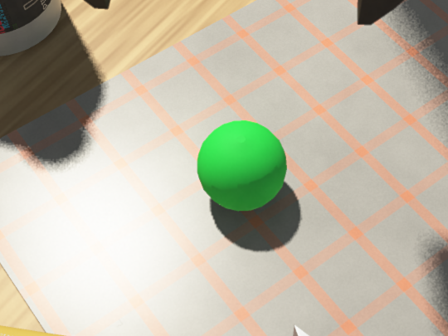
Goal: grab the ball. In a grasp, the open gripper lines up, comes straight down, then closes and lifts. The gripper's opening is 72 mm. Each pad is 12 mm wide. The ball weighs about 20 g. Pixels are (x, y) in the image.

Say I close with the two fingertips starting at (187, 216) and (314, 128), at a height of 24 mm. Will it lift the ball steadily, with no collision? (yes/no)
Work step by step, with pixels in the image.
Way in: clear.
The fingers overlap it by 16 mm from their tips.
Width at the pads: 38 mm
Once gripped, the pads press on it about 10° from head-on.
Weight: about 20 g
Center of mass: (242, 165), 7 mm horizontally from the middle of where it's gripped
The pads can hold that.
Answer: yes
